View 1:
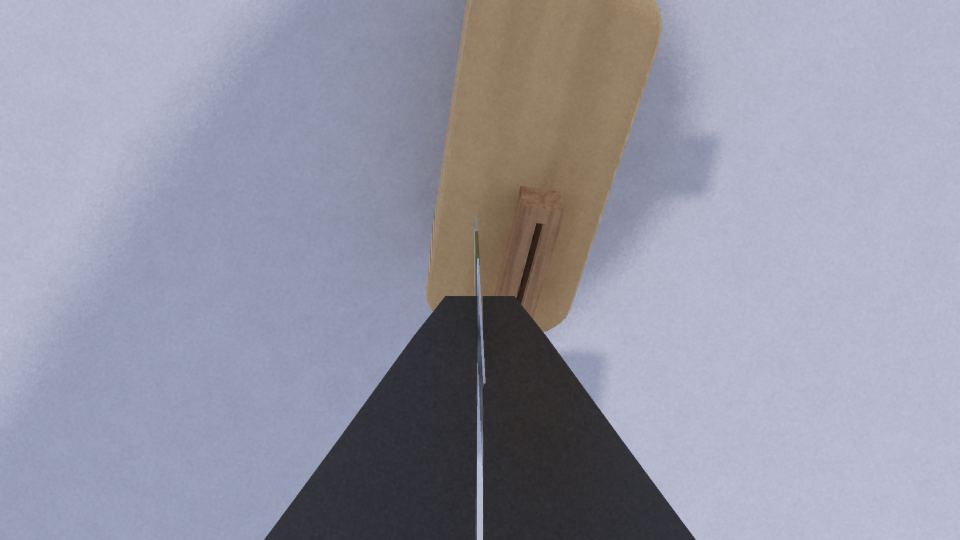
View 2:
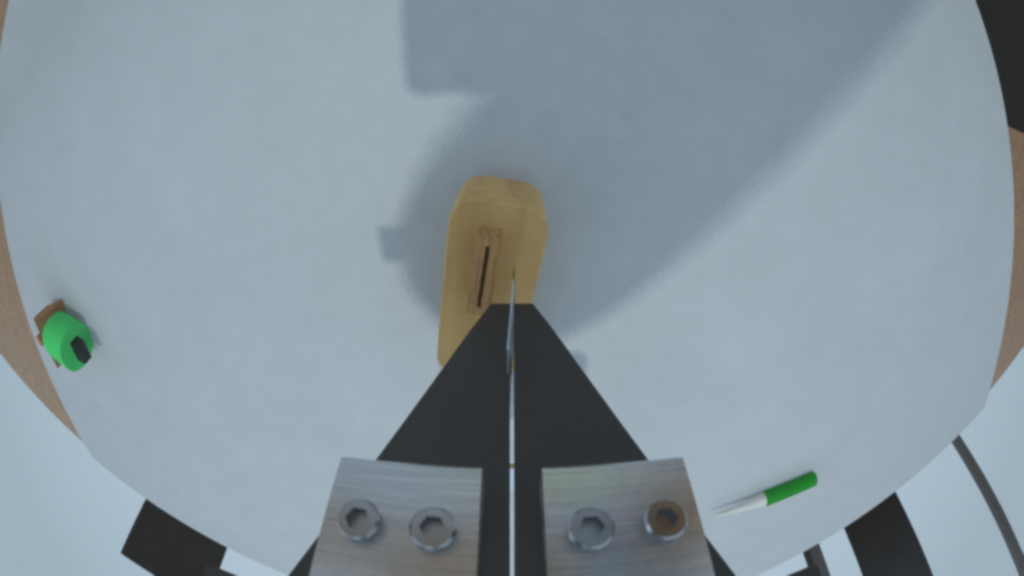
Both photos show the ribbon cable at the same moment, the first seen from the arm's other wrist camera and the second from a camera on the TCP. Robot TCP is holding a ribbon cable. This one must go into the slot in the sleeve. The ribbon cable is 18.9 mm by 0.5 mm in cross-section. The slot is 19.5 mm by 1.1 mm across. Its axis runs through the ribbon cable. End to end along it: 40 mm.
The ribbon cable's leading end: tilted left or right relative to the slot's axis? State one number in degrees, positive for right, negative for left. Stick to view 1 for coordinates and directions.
-1
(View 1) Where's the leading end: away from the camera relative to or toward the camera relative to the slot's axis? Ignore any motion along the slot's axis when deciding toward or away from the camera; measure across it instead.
toward
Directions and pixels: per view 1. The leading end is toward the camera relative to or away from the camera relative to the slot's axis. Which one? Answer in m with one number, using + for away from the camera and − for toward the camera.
-0.0046
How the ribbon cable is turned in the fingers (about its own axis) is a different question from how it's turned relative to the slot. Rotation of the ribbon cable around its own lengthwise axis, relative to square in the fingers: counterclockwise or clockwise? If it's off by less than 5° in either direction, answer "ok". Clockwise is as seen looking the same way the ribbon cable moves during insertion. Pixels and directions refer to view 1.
ok
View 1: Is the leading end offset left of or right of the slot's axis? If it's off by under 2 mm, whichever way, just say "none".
left
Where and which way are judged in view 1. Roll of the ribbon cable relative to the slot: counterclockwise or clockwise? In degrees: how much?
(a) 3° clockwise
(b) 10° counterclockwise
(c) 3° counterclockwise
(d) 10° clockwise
b
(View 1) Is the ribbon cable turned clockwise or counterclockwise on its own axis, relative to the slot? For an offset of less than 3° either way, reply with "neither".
counterclockwise
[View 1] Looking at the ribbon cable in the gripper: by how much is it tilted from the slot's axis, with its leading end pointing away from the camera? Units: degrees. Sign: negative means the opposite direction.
-7
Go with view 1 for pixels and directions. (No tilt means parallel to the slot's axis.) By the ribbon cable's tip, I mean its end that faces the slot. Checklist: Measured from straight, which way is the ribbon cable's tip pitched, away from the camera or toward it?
The tip is pitched 7° toward the camera.
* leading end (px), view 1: (475, 260)
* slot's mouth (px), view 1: (526, 272)
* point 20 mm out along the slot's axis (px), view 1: (536, 356)
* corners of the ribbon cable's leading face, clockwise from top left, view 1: (474, 216), (477, 216), (477, 298), (474, 299)
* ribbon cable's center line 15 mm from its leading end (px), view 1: (479, 329)
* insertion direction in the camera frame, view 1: [-0.01, -0.60, 0.80]
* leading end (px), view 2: (514, 295)
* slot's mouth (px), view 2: (483, 278)
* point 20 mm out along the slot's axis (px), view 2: (477, 324)
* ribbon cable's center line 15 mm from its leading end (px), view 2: (512, 323)
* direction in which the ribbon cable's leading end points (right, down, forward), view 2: [0.04, -0.44, 0.90]
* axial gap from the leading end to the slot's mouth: 0.0019 m
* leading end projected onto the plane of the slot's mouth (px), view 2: (514, 291)
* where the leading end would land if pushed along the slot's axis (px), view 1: (475, 253)
